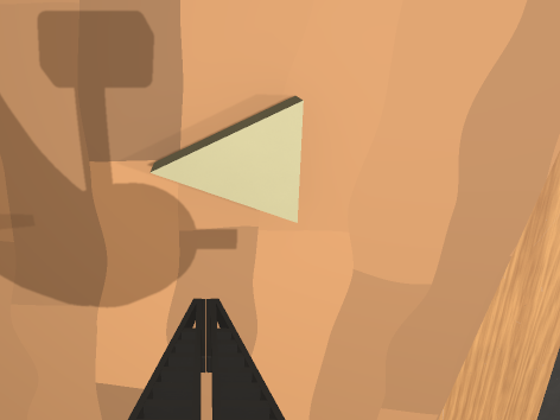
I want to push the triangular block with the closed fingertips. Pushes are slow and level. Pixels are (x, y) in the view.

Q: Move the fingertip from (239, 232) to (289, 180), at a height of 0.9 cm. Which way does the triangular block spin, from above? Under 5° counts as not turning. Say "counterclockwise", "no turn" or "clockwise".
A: counterclockwise
